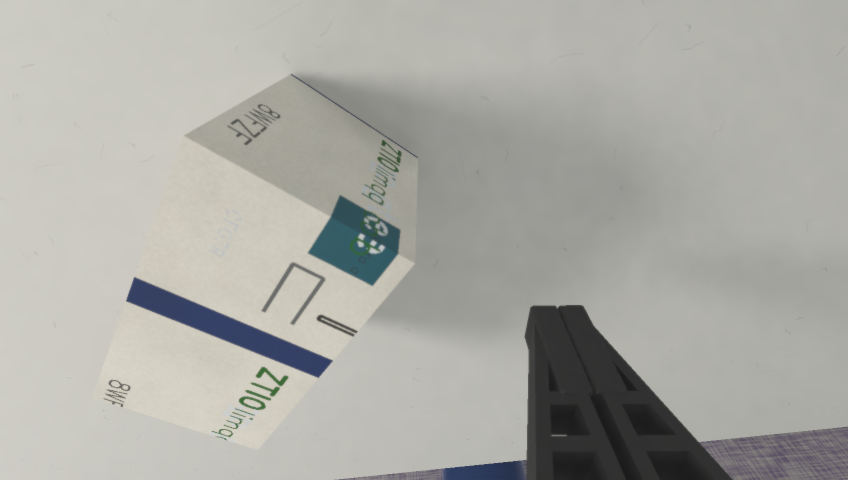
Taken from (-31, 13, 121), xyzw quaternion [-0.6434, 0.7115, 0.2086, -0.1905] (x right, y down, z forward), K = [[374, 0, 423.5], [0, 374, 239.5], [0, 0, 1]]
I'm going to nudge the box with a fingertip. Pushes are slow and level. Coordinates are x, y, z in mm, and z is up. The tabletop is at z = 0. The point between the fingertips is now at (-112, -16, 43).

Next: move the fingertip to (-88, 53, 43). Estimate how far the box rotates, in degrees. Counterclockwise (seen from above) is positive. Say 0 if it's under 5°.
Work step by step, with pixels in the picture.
The push goes from (552, 321) to (294, 276).
In the picture, it goes mostly left.
The center of mass is at (274, 263). Projected to the push's height, it's at (258, 292).
The push's line passes above the center of mass.
Pushing left, above the center of mass, turns it counterclockwise.
Answer: 25

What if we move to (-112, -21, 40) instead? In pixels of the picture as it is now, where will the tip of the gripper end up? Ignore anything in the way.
(566, 312)

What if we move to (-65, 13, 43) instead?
(437, 178)
